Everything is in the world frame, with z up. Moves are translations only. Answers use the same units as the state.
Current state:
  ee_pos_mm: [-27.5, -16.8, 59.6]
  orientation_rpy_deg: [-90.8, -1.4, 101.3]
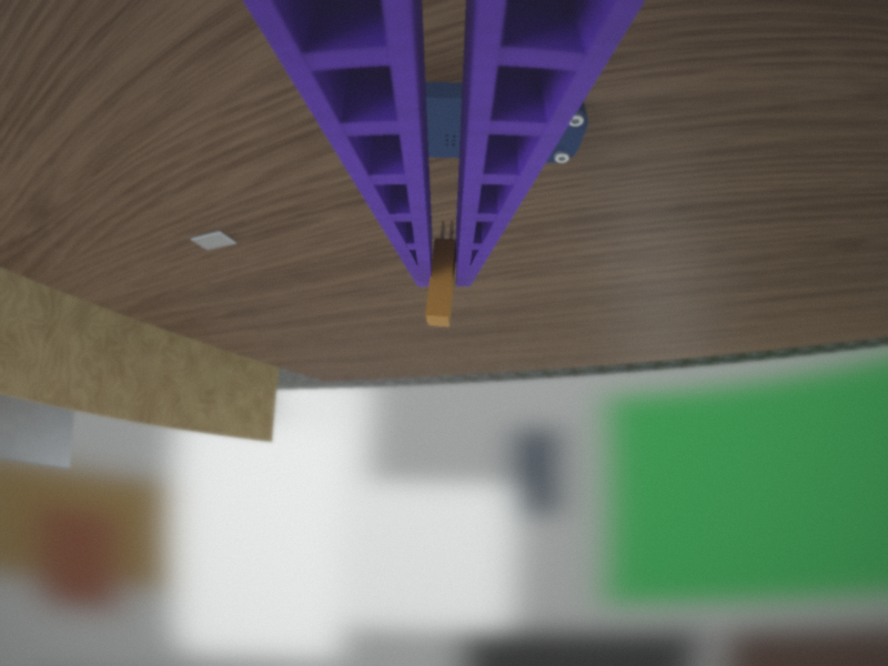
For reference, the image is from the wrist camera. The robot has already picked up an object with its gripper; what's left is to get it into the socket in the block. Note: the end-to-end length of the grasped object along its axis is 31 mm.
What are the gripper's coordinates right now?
[-27.5, -16.8, 59.6]
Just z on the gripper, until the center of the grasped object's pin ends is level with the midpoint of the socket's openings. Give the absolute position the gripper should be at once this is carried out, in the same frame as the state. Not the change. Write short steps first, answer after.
Now at [-27.5, -16.8, 59.6]
Move by [0.0, 0.0, -42.0]
x: -27.5 + 0.0 = -27.5
y: -16.8 + 0.0 = -16.8
z: 59.6 - 42.0 = 17.6
=> [-27.5, -16.8, 17.6]
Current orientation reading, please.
[-90.8, -1.4, 101.3]
